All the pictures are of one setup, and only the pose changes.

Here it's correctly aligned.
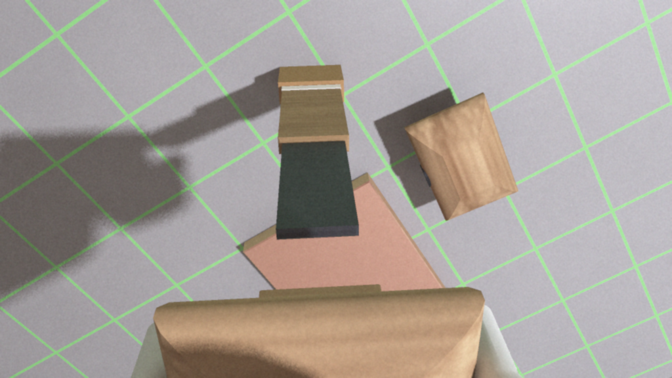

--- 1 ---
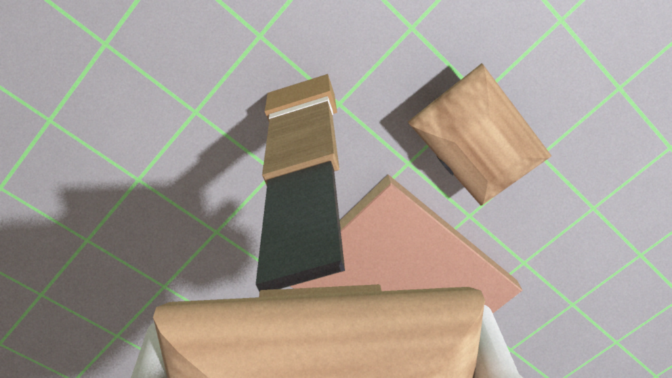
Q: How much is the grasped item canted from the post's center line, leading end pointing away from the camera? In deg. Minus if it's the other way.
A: 0

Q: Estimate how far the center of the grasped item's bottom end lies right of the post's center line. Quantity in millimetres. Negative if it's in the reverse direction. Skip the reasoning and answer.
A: 4.3

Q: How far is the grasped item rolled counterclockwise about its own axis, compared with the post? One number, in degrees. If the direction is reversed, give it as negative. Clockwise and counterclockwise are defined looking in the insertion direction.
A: -16

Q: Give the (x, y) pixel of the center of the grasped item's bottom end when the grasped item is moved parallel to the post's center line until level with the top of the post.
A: x=319, y=268

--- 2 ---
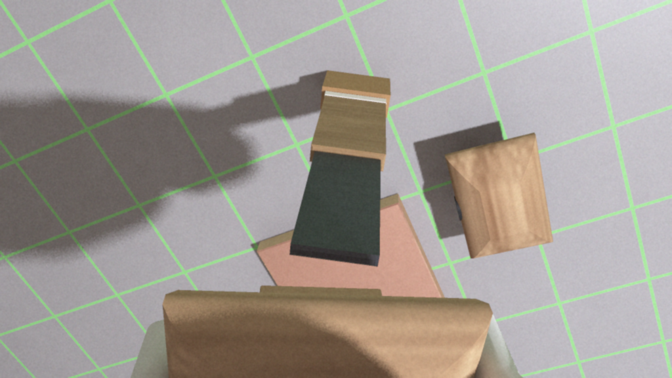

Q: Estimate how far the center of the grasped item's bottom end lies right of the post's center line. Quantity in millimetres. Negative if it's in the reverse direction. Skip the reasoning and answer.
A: -1.6

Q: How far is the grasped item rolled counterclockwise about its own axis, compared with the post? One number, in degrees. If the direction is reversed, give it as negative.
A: 2

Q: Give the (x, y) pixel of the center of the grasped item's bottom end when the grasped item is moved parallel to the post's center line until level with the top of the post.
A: x=326, y=262

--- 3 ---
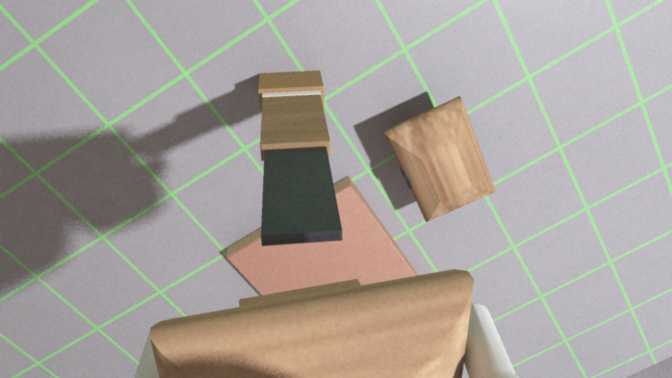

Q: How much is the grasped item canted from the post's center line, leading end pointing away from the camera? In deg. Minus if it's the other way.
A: 0

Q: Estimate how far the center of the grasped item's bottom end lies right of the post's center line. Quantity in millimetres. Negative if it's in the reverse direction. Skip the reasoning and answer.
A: -1.3

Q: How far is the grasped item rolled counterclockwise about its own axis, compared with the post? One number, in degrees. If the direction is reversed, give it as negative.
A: 0

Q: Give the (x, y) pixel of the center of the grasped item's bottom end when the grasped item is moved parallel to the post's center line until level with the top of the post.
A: x=296, y=230

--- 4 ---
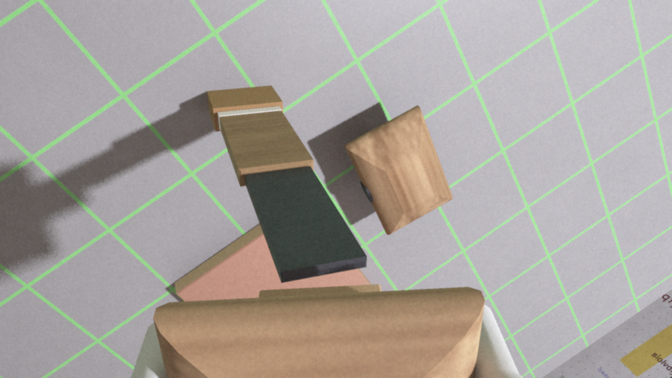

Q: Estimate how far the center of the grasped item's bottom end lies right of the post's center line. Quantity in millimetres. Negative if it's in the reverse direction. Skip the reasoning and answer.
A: -3.6

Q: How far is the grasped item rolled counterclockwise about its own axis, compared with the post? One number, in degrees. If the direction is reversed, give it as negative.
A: 2

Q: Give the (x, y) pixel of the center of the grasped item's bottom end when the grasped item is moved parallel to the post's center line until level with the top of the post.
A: x=306, y=268

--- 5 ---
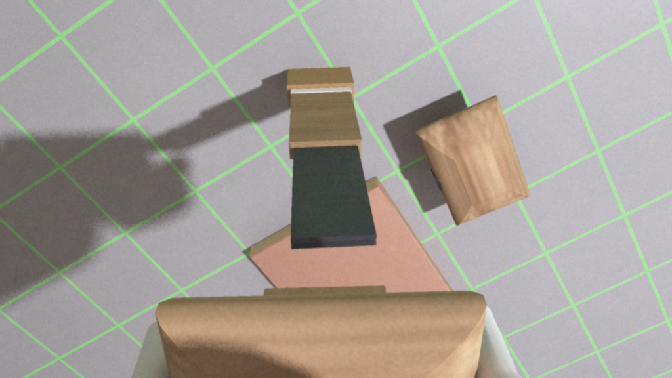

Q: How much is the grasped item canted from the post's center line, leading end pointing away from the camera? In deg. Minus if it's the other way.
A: 0

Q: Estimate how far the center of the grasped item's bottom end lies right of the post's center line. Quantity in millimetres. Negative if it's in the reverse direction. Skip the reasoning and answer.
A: -2.8

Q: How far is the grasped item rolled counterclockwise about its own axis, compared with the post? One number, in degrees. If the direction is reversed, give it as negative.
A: 0

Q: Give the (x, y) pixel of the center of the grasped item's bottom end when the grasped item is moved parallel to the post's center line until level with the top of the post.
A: x=322, y=246

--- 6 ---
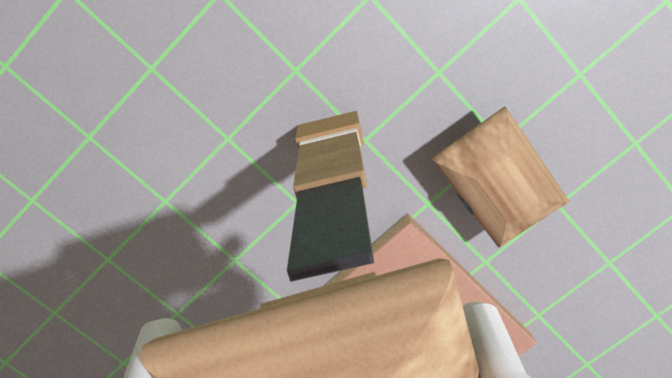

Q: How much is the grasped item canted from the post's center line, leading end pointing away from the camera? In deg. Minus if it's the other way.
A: -8

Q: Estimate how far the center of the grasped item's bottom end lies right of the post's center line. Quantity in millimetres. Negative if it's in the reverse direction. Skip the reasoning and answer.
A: -1.7

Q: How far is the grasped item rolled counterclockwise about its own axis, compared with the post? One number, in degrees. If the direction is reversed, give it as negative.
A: 4

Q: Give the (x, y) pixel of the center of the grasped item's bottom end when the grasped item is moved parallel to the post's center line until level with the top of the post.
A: x=323, y=264

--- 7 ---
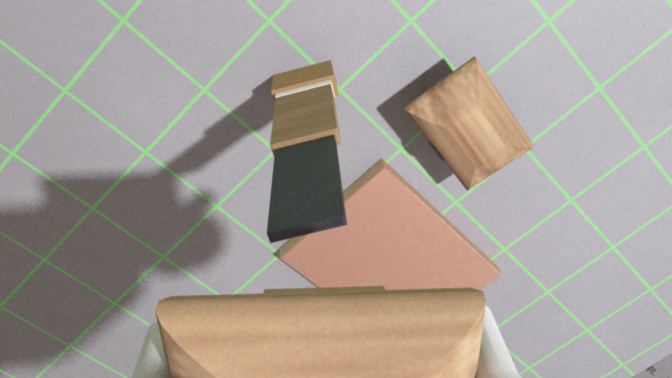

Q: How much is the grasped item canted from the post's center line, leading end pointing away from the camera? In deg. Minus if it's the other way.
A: 1

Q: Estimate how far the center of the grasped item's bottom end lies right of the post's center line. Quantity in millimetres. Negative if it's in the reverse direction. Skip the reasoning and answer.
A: 3.5

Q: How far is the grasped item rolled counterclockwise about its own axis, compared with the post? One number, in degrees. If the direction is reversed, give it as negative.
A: -13

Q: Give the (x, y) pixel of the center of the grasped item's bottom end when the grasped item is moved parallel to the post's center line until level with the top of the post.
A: x=320, y=224
